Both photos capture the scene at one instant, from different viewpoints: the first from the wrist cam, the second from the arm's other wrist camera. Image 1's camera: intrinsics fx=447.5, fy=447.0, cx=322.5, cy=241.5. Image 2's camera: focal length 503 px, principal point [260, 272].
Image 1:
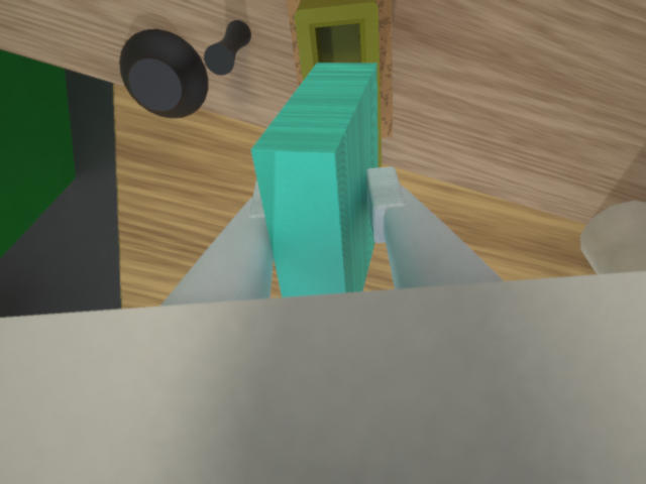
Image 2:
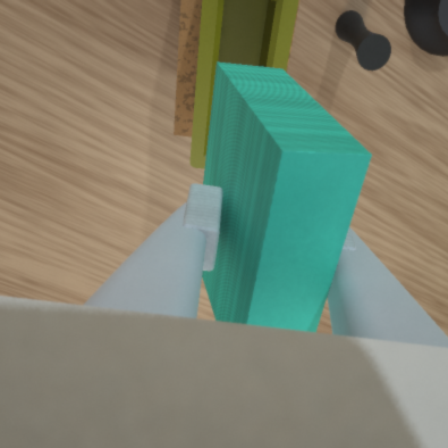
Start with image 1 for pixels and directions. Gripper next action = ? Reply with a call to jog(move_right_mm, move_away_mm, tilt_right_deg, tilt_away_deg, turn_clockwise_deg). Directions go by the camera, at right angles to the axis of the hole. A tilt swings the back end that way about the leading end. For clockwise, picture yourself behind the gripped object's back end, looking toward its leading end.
jog(-3.1, 4.8, 12, -2, -1)
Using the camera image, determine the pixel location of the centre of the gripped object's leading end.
[351, 154]
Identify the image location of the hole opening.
[342, 97]
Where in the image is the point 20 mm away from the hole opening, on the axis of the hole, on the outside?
[342, 117]
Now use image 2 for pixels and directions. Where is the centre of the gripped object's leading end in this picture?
[234, 170]
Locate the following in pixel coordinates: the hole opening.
[240, 83]
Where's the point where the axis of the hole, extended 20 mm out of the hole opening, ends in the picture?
[242, 103]
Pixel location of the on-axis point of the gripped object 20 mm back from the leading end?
[254, 208]
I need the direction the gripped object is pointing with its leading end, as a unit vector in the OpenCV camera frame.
[-0.28, -0.60, 0.75]
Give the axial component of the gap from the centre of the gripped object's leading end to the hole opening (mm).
59.9
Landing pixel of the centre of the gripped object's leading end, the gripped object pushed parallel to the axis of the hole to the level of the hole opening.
[229, 95]
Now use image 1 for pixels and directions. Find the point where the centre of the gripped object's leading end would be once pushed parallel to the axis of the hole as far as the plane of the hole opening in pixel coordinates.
[350, 86]
